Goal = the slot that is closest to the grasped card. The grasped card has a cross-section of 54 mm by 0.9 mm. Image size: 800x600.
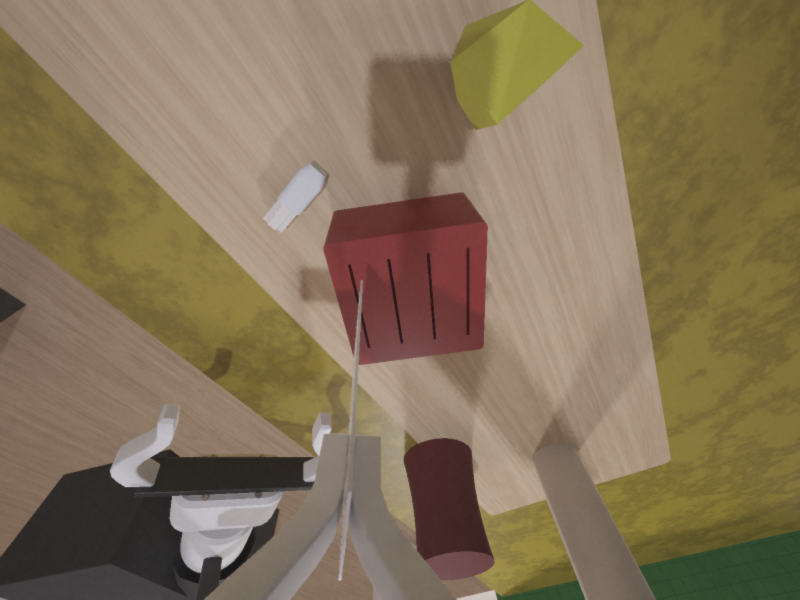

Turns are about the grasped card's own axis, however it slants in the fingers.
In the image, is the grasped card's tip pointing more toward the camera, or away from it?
Away
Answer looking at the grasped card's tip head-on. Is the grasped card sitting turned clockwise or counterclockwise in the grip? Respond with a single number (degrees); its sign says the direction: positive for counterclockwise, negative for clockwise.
0
